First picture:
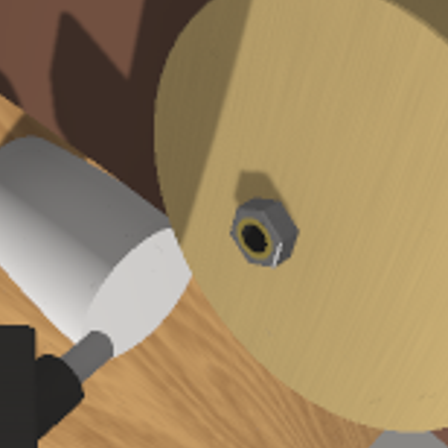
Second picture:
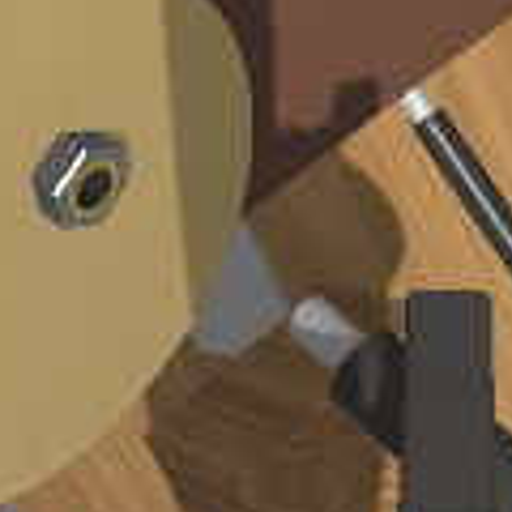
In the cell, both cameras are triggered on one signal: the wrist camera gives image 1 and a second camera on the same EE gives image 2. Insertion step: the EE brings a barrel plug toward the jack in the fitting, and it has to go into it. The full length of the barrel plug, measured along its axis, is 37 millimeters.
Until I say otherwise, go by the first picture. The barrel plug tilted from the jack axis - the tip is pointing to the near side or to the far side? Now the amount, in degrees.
Far side, 3°

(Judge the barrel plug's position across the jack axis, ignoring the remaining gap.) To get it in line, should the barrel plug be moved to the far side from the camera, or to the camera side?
To the camera side, 2.9 mm.
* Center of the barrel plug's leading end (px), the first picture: (104, 341)
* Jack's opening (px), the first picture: (254, 238)
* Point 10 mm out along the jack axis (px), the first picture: (219, 260)
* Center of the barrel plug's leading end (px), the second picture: (303, 312)
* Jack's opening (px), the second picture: (94, 188)
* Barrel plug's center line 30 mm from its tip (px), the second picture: (486, 475)
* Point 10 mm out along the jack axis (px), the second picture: (144, 223)
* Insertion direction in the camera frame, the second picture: [-0.76, -0.51, 0.39]
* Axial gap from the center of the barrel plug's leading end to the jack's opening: 37.6 mm
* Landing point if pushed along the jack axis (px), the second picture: (92, 170)
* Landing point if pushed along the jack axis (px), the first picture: (249, 249)

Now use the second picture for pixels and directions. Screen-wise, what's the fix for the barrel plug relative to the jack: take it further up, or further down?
Take it further down on the screen.

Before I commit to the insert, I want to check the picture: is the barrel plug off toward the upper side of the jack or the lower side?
It's off toward the upper side in the picture.

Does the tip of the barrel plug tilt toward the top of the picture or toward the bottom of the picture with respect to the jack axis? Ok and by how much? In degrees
Up, 6°

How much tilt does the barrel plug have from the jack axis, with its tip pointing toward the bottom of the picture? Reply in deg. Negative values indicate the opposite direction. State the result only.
-6
